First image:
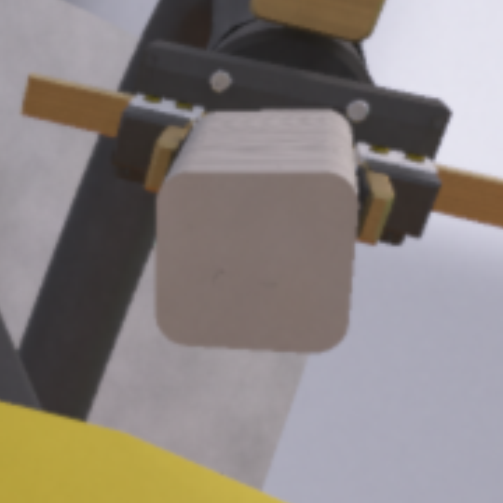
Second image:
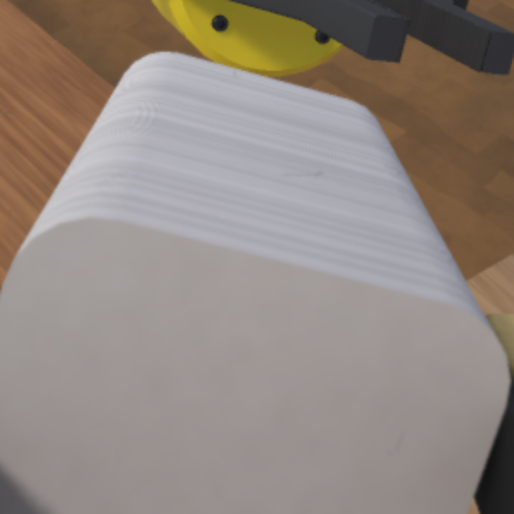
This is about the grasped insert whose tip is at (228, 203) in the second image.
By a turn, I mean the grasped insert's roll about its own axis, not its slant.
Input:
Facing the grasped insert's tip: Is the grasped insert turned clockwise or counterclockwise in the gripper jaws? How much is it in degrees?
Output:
14 deg counterclockwise

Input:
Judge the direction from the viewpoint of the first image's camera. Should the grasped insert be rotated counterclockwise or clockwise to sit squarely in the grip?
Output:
clockwise

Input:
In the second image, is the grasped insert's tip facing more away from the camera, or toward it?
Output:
away
